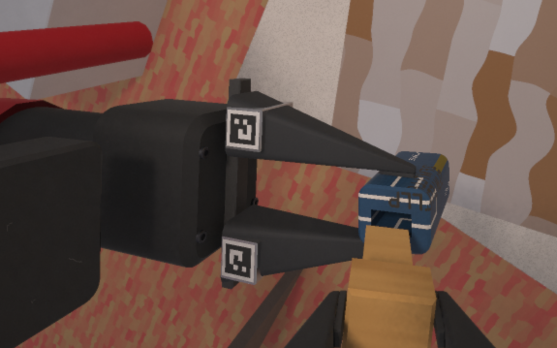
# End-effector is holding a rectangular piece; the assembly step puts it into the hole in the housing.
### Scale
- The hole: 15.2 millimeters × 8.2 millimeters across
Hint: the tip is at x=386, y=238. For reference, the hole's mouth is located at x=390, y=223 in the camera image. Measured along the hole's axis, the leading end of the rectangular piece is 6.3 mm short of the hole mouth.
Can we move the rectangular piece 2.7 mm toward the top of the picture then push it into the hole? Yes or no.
No. Tilt the rectangular piece's back end 17° left, pivoting on its tip. Roll it 7° counterclockwise, as seen from its back end. Then make that move, and guide it straight in.
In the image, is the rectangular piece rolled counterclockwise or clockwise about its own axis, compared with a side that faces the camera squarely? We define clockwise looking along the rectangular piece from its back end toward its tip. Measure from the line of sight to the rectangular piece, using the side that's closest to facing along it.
clockwise
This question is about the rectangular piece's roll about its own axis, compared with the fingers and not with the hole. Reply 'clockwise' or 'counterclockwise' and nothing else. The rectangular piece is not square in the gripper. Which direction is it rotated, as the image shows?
clockwise
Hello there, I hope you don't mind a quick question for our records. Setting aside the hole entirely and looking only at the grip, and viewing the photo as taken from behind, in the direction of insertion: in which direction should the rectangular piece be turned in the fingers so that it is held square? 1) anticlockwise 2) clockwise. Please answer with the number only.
1
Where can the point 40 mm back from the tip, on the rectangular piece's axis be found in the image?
x=387, y=322
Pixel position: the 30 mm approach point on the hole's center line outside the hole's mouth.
x=362, y=266
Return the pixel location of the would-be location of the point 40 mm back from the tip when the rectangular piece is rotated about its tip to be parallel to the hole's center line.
x=340, y=311
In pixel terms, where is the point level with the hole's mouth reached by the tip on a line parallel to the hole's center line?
x=390, y=230
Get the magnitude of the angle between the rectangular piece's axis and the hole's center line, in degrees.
17°
